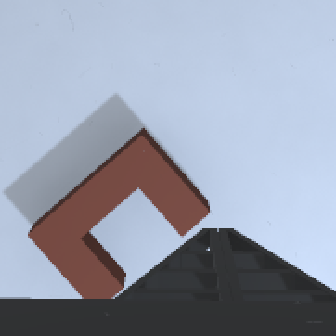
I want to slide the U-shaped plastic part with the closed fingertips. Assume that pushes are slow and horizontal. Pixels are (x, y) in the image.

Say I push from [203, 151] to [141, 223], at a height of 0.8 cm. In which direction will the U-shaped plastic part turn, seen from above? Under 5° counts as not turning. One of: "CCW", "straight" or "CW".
CW
